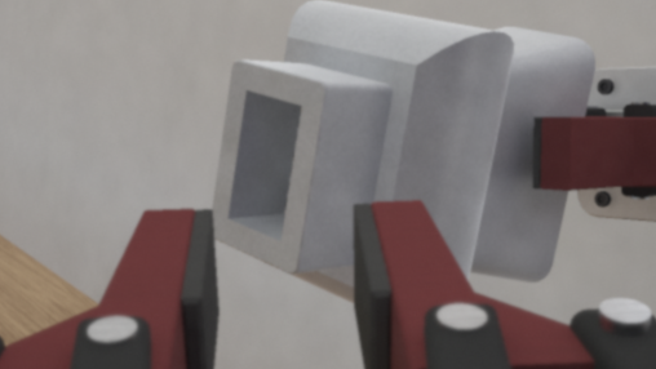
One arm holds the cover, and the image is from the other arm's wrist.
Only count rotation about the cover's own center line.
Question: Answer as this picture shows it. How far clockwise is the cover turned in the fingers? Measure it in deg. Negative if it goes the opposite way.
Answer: 12
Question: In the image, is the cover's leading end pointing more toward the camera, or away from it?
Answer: Toward
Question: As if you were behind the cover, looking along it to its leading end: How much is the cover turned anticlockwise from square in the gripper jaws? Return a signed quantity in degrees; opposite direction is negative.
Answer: 12
